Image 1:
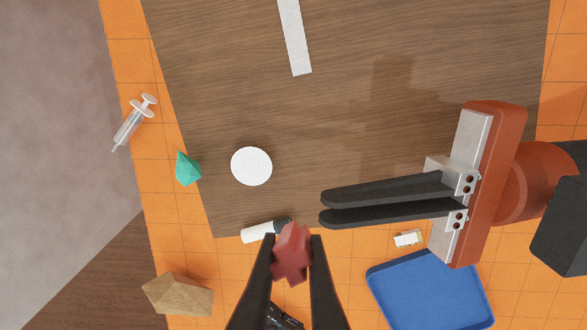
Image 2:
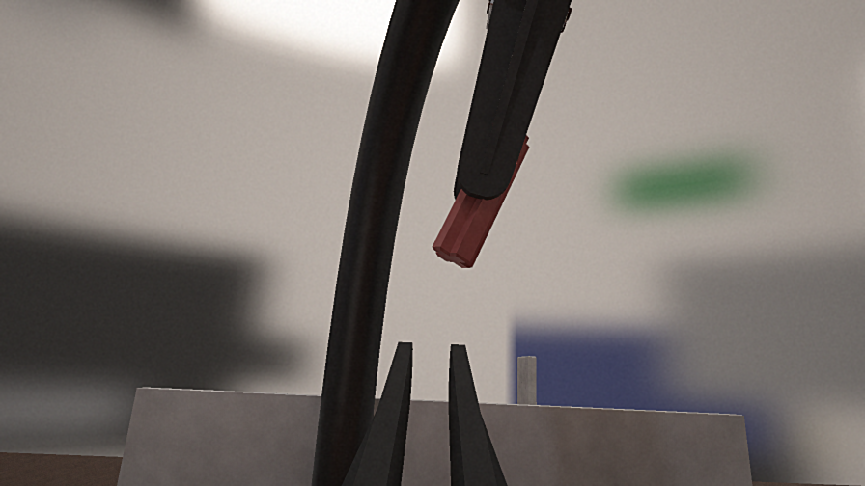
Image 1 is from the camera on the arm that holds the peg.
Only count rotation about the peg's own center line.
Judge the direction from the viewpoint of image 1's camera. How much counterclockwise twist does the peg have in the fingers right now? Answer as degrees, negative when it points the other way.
+29
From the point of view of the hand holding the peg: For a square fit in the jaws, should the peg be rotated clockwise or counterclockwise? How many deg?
Clockwise, 29°
